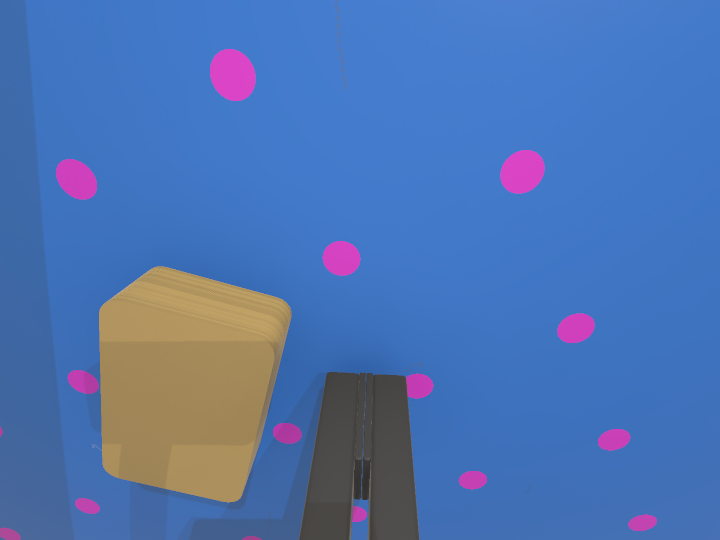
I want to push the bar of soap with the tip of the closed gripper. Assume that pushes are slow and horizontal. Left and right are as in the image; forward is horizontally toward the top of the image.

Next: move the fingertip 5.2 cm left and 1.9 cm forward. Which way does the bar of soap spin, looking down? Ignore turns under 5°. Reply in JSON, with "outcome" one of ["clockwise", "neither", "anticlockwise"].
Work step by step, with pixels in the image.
The push goes from [365, 393] to [213, 346].
In the image, it goes mostly left.
The center of mass is at [196, 391]. Projected to the push's height, it's at [201, 381].
The push's line passes above the center of mass.
Pushing left, above the center of mass, turns it counterclockwise.
Answer: {"outcome": "anticlockwise"}

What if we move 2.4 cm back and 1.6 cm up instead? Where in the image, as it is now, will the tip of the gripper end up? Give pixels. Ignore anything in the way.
[363, 479]

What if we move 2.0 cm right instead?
[421, 394]
